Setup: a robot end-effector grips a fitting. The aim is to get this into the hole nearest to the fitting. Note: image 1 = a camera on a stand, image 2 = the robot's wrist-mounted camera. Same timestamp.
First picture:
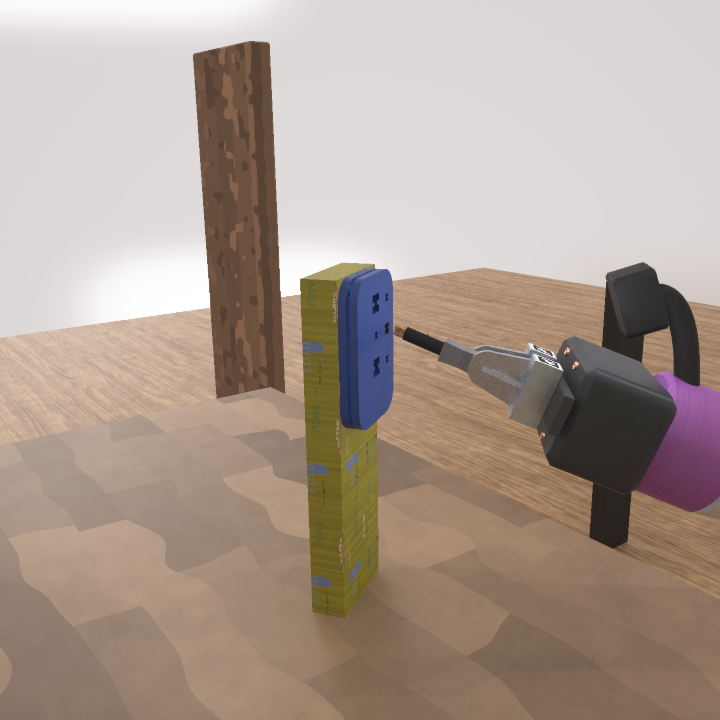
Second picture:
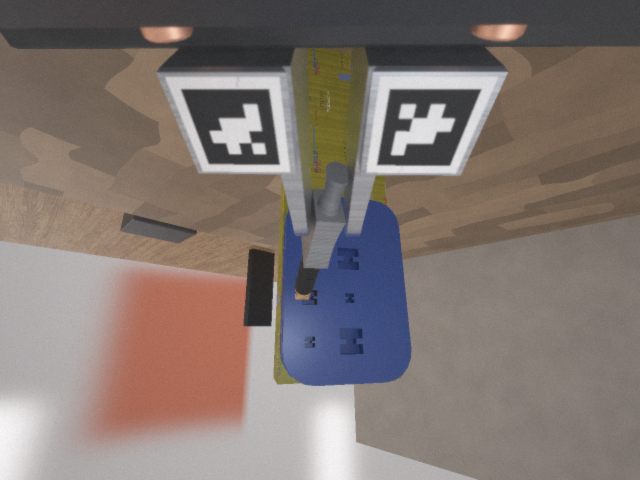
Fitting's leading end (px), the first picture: [395, 328]
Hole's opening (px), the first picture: [386, 328]
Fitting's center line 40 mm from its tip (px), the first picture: [456, 355]
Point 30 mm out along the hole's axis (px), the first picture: [435, 331]
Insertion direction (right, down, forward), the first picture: [-0.93, -0.08, 0.35]
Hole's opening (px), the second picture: [309, 297]
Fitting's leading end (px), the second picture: [301, 293]
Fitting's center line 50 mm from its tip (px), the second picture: [325, 215]
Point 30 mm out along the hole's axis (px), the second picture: [327, 287]
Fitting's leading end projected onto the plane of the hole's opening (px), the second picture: [300, 294]
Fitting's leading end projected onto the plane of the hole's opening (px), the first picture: [389, 328]

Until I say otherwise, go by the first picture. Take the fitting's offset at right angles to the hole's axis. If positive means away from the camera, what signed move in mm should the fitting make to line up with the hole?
-4.6 mm

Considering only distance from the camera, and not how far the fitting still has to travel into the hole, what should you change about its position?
Move it closer to the camera

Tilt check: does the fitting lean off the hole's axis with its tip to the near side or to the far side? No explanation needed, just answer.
Near side

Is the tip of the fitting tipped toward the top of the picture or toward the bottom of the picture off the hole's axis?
Up

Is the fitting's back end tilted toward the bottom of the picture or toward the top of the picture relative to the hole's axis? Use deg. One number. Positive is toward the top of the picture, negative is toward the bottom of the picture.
-18.9

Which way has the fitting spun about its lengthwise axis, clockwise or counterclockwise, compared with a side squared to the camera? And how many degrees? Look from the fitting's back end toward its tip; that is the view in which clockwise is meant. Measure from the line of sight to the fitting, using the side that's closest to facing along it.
Can't tell exactly from this view: probably between 0.0° and 50.0° counterclockwise. I'd look again from closer, or from another side.

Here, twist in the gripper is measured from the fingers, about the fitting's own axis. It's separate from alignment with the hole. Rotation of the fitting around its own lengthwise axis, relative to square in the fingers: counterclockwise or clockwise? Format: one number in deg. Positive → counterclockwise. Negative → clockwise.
+7.2
